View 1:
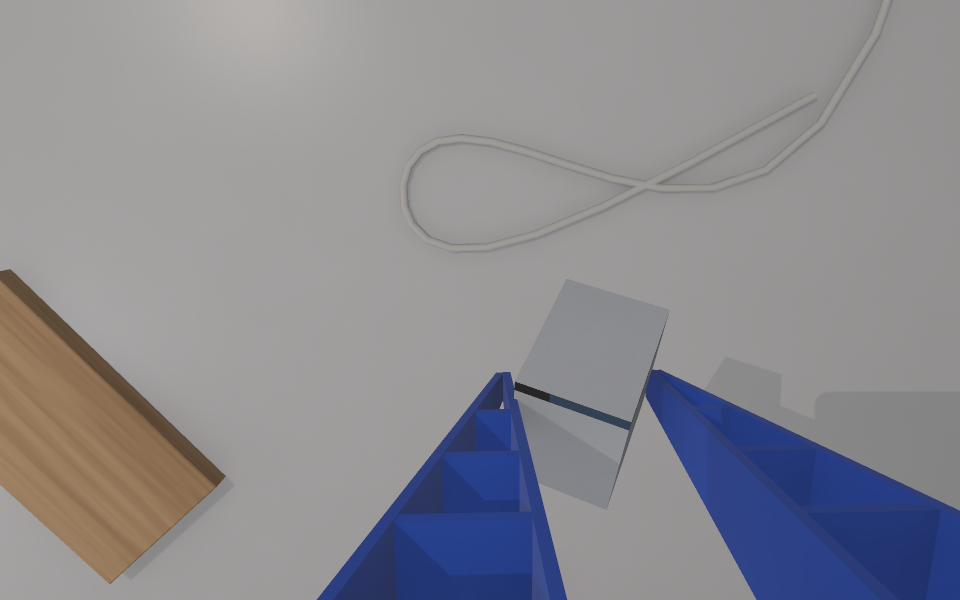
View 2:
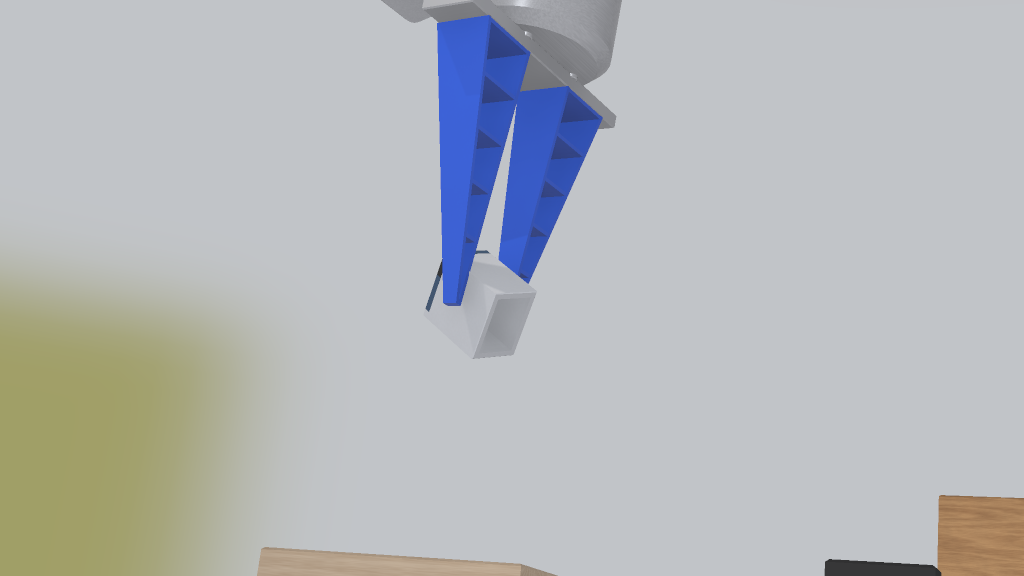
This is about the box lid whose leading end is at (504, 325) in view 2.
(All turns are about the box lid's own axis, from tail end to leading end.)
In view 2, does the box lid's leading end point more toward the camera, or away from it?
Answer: toward

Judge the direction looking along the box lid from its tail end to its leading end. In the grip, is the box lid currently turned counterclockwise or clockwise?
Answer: clockwise
